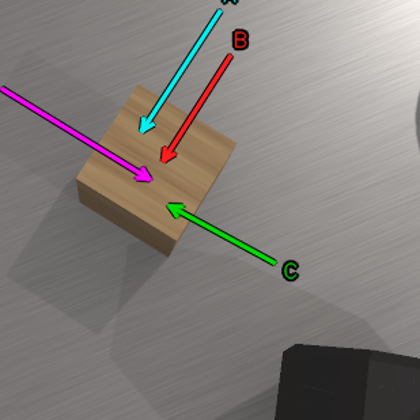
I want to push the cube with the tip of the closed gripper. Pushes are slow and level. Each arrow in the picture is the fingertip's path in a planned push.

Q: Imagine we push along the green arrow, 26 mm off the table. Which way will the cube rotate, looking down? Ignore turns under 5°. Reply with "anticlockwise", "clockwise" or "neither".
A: clockwise

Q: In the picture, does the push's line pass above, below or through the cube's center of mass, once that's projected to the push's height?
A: Below it

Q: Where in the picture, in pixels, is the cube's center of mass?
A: [153, 174]

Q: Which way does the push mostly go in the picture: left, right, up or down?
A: left
